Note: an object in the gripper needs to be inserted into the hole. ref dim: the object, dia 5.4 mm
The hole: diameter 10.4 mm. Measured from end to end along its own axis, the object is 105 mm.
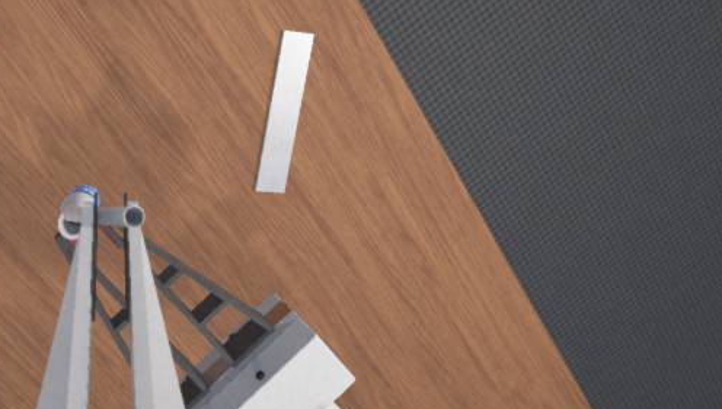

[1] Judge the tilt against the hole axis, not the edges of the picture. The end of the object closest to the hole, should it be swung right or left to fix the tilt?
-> It should be swung right.

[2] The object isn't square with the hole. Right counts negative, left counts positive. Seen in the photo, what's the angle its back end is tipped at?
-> -13°

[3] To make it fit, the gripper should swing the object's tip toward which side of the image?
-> Right

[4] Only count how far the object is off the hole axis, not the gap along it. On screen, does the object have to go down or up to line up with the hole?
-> Down

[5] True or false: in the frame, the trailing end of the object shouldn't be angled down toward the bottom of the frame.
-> False

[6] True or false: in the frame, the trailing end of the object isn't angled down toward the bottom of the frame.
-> True
